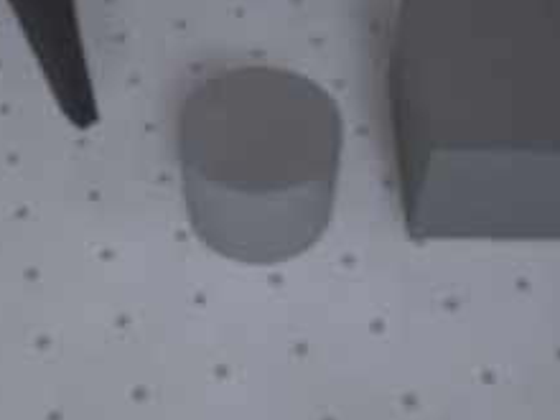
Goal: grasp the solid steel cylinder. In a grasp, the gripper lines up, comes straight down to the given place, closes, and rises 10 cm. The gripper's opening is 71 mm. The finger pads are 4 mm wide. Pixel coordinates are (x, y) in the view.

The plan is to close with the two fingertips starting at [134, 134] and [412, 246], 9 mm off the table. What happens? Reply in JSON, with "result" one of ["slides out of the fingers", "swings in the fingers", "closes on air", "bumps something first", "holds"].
{"result": "holds"}
